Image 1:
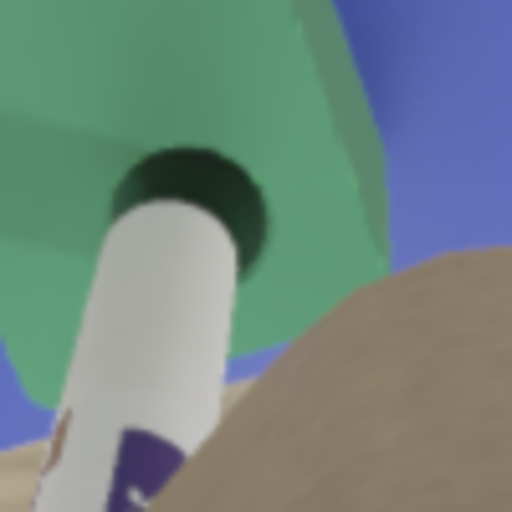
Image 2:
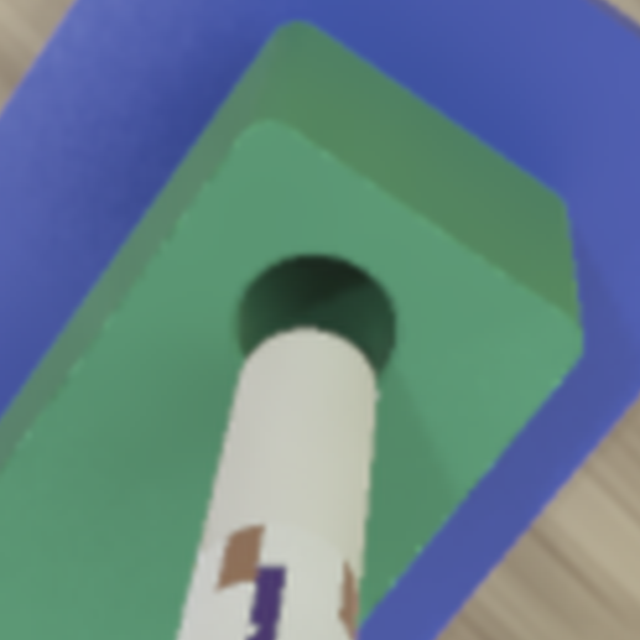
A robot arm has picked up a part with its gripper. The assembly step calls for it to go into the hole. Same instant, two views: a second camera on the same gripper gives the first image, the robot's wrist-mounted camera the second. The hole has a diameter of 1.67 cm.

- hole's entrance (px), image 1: (188, 222)
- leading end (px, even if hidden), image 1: (169, 260)
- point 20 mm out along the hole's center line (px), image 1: (173, 304)
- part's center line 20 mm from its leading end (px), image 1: (152, 350)
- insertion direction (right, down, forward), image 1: [0.02, -0.38, 0.92]
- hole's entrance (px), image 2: (315, 332)
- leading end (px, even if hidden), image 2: (308, 389)
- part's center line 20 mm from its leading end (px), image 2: (293, 482)
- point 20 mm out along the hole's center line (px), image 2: (301, 415)
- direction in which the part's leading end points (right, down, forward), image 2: [0.02, -0.38, 0.92]
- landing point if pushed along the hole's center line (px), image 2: (315, 343)
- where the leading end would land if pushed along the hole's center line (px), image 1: (178, 216)
